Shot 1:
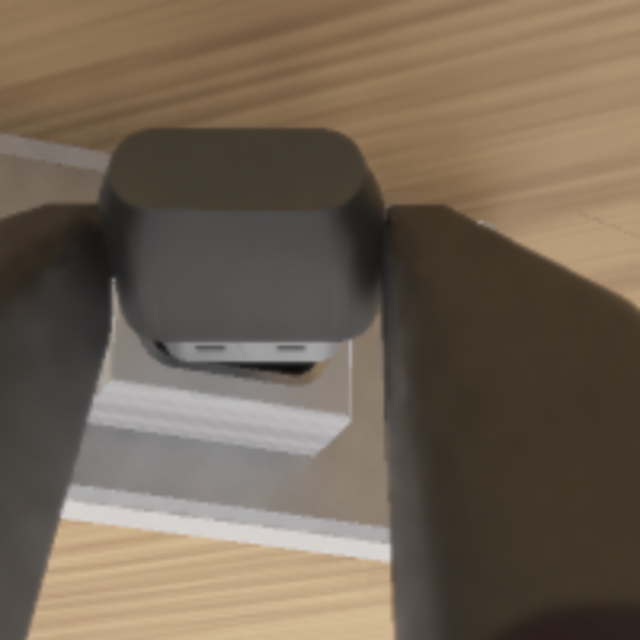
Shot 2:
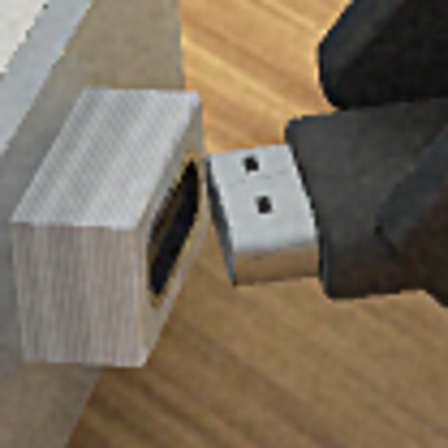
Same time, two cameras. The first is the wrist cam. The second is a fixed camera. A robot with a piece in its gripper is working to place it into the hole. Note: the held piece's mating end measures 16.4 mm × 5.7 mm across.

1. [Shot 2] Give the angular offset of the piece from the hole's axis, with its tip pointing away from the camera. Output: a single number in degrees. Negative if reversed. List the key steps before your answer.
If it were straight, the piece would be seen about 77° from end-on
It's seen about 95° from end-on
Its tail end leans 95 - 77 = 18° away from the camera, so its tip points towards the camera
=> -18

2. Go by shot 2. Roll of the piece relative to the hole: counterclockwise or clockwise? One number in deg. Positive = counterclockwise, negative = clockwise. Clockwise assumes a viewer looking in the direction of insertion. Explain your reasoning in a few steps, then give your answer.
Across its tip, its midline runs from (215, 189) to (220, 249)
Matched to the hole, that would run from (215, 189) to (220, 250)
So it's rolled about 0°
=> 0

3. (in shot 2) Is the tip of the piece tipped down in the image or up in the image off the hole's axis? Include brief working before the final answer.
Tip at (218, 220)
10 mm back along its center line: (338, 204)
If it were straight, that would be at (337, 226)
The difference has a component of 22.5 px up in the image
At about 12.16 px/mm, that's 22.5 / 12.16 = 1.9 mm
Its tail end leans asin(1.9 / 10) = 11° that way, so its tip points down in the image
=> down

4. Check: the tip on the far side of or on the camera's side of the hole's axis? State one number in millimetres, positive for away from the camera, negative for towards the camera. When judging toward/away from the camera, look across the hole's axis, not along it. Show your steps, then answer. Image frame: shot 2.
Shot 2: tip at (218, 220), hole at (174, 226)
Shot 1: tip at (253, 333), hole at (234, 336)
Let g be the gap along the axis, d the offset away from shot 2's camera, and s the offset downward in shot 2
s ≈ -0.8 mm
In shot 2 it looks 3.5 mm out along the axis: 0.97 g + 0.24 d = 3.5
In shot 1 it looks 1.1 mm across the axis (right is positive): -1.0 d - 0.09 s = 1.1
Solving: g = 3.9 mm, d = -1.0 mm
=> -1.0

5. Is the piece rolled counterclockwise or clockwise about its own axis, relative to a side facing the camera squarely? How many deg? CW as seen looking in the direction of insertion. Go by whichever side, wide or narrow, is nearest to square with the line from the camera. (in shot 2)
29° counterclockwise

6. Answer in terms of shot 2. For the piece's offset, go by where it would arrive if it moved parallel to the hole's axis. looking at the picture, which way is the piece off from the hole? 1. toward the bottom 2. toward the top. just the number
2

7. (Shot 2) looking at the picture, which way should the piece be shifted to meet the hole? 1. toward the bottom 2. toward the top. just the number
1
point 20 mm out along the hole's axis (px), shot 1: (307, 249)
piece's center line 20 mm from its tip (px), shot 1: (243, 238)
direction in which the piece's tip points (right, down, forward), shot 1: [0.04, 0.52, 0.85]
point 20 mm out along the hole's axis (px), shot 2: (413, 240)
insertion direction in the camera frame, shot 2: [-0.96, -0.04, 0.27]
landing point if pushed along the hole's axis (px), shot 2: (171, 217)
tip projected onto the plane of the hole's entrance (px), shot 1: (239, 349)

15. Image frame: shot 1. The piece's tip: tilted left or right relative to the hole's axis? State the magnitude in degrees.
21° right

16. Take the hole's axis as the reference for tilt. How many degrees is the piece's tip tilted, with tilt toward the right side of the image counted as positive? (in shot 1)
21°
